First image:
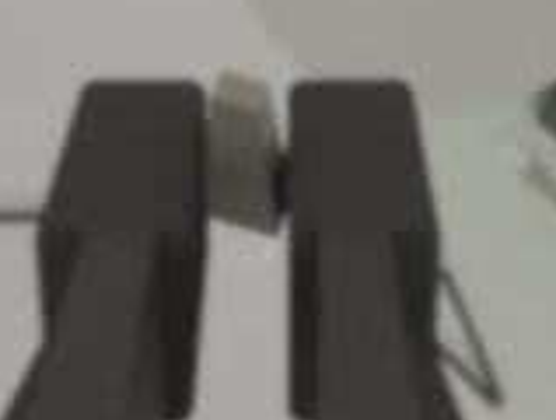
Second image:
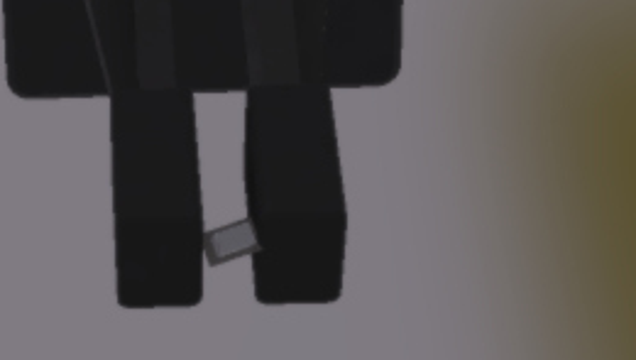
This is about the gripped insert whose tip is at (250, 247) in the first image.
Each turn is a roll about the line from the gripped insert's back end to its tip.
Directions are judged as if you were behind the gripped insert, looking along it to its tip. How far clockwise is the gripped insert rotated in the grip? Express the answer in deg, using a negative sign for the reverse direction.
18
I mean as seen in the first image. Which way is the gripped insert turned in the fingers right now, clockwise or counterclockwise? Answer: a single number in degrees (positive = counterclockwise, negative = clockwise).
-18
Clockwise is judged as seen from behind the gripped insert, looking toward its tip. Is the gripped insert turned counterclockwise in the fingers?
No
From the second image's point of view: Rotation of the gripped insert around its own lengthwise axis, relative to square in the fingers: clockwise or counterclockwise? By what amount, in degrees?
Counterclockwise, 18 deg
